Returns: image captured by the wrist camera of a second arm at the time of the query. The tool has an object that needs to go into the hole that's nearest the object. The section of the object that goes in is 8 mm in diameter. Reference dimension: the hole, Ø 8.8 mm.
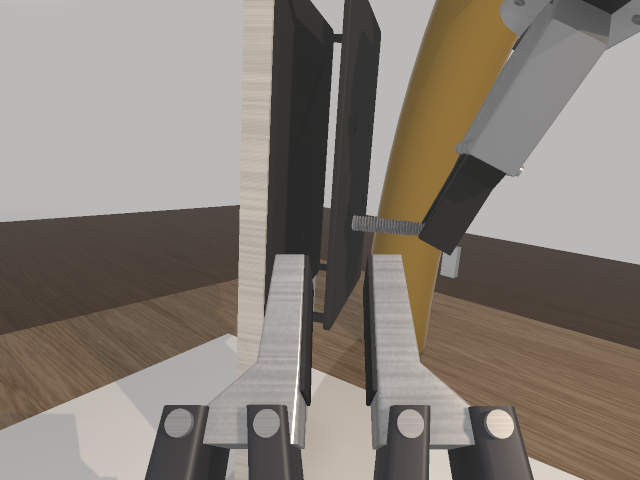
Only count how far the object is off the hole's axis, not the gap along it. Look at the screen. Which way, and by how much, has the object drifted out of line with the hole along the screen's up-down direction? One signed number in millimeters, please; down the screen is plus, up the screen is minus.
+6 mm
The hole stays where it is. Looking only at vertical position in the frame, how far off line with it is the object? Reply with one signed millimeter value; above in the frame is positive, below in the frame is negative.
-6 mm
